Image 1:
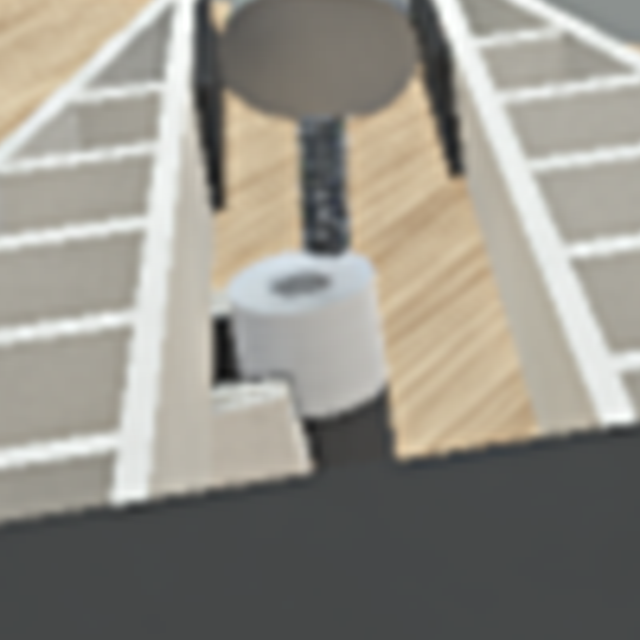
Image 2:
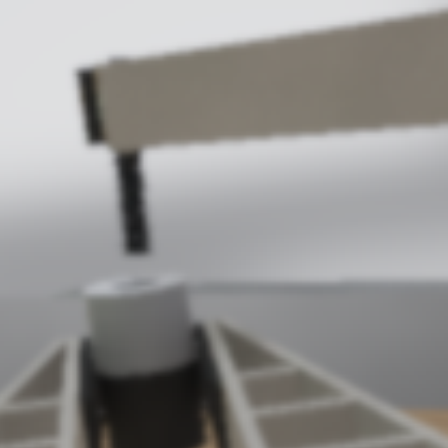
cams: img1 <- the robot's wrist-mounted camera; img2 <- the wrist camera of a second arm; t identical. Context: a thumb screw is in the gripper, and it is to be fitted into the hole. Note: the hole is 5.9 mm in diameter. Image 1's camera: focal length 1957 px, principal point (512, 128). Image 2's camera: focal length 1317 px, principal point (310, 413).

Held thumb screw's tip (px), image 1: (326, 249)
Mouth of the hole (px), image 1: (300, 280)
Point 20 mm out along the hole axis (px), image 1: (270, 86)
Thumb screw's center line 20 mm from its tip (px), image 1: (318, 54)
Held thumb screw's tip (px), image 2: (138, 255)
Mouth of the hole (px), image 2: (134, 283)
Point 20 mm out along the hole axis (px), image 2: (112, 137)
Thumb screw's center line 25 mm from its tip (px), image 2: (119, 72)
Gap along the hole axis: 0.003 m
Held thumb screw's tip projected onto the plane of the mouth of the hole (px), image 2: (141, 279)
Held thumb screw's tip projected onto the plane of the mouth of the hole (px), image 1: (331, 281)
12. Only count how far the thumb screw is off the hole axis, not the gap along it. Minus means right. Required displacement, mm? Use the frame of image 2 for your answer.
1 mm
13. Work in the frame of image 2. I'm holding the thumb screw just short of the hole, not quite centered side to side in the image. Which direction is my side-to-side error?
Rightward.
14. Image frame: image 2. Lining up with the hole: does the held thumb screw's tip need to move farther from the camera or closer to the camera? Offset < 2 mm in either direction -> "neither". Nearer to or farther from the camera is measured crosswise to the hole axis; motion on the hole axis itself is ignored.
Closer
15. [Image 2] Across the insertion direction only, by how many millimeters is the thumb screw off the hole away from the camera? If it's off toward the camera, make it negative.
+3 mm
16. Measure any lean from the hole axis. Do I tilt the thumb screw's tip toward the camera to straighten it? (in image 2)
No.
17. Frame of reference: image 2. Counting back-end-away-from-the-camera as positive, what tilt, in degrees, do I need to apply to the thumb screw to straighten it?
-6 degrees
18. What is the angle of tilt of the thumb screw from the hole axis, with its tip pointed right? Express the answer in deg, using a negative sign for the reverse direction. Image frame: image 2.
-3
